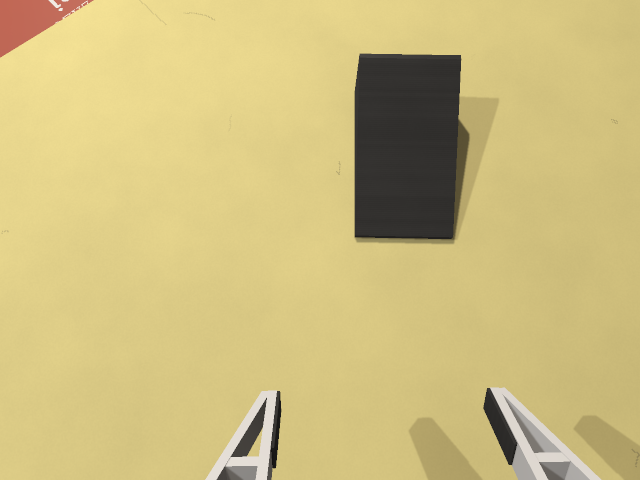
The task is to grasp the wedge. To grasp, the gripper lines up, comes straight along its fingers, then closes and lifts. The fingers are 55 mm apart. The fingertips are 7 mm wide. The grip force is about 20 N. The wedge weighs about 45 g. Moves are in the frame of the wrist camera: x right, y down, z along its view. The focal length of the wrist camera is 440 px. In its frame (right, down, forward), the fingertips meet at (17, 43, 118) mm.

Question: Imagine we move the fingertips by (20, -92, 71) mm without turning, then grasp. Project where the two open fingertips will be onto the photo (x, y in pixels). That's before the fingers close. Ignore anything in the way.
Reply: (341, 127) and (469, 125)

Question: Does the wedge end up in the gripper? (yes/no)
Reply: yes

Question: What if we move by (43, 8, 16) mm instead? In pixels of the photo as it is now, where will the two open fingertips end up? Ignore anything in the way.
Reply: (425, 407) and (605, 404)

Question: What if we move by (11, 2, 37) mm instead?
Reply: (321, 369) and (477, 367)
